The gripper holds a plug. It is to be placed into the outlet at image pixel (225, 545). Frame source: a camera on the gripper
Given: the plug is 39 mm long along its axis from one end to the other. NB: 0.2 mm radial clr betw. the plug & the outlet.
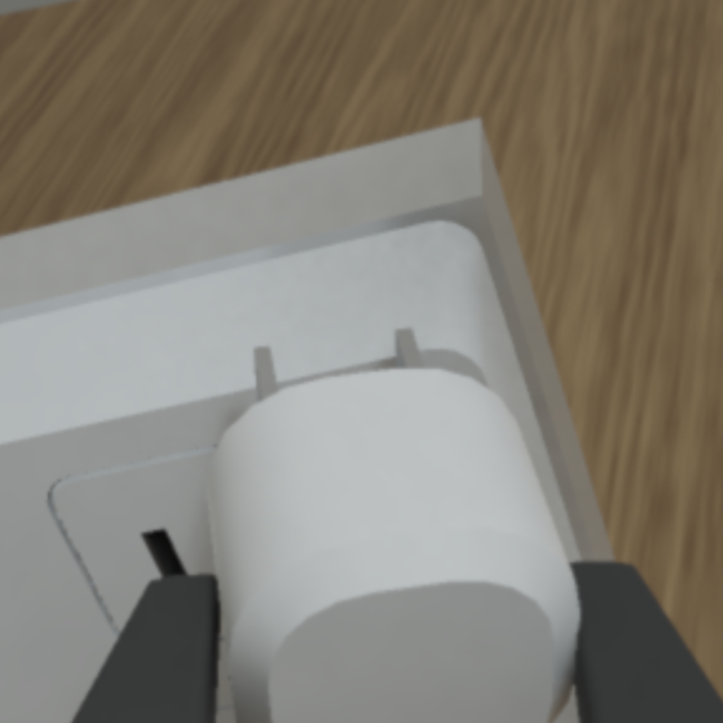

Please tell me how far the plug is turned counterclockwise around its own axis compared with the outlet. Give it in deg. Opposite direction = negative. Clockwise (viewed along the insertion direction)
-15.0

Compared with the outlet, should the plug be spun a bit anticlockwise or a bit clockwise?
anticlockwise

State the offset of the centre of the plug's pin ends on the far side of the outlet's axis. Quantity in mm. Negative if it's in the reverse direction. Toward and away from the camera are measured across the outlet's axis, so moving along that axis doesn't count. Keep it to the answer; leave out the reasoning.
-26

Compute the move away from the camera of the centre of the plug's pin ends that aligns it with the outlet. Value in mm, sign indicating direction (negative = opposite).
26

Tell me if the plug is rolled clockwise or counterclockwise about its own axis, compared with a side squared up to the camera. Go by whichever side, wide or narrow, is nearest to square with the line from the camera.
clockwise

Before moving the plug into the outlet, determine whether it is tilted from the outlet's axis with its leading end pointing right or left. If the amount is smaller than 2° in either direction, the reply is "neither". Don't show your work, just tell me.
left

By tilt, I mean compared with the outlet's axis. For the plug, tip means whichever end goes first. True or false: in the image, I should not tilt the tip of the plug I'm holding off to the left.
True

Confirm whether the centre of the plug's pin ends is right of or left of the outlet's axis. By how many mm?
8 mm right

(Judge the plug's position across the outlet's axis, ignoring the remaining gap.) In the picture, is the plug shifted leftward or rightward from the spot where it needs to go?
It's shifted rightward.

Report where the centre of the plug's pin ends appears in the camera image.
[333, 362]

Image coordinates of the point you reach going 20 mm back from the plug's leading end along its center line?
[370, 515]

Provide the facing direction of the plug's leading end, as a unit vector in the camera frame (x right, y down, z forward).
[-0.15, -0.56, 0.81]

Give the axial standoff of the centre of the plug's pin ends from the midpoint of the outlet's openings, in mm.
3

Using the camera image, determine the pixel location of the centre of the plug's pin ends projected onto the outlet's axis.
[222, 567]

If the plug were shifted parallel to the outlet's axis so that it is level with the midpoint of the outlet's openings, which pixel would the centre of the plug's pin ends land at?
[335, 342]

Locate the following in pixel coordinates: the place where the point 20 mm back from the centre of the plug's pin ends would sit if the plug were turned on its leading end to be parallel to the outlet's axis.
[318, 510]

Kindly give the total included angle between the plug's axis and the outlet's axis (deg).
12.1
